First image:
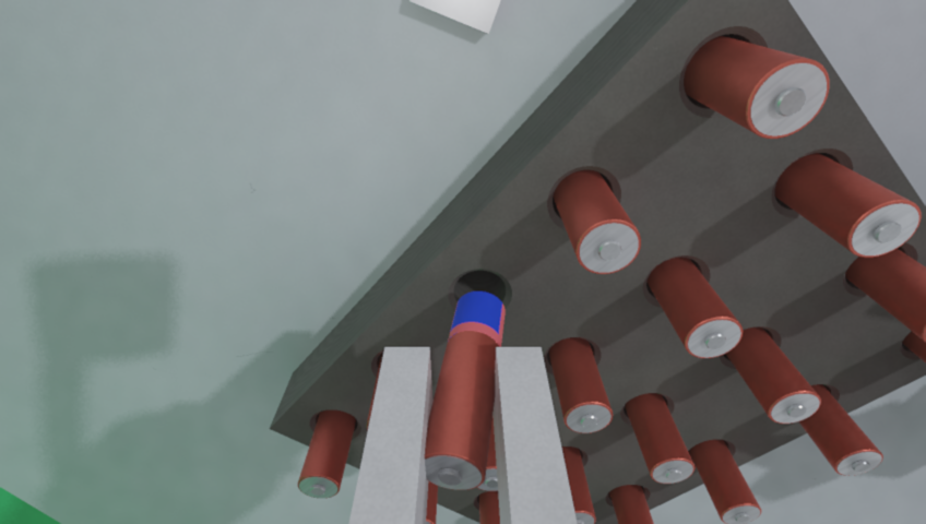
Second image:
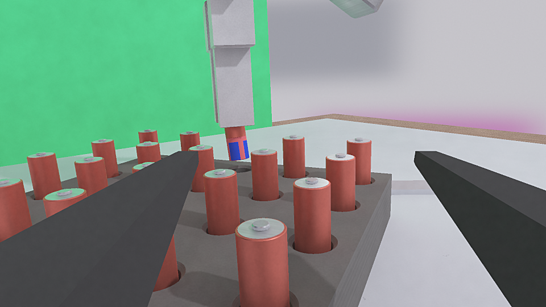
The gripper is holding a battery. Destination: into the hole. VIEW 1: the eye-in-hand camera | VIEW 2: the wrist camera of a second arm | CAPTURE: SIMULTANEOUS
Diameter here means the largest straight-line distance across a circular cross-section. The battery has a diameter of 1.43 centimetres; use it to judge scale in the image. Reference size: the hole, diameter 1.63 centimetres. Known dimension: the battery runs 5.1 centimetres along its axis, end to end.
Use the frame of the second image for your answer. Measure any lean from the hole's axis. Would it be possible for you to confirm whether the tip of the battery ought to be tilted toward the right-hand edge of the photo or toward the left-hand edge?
It ought to be tilted toward the left-hand edge.
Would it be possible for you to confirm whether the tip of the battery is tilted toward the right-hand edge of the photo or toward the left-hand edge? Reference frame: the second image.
It is tilted toward the right-hand edge.
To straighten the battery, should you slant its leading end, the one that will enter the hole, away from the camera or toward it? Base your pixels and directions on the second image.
away
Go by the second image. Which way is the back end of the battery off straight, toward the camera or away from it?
Away from the camera, by 8°.
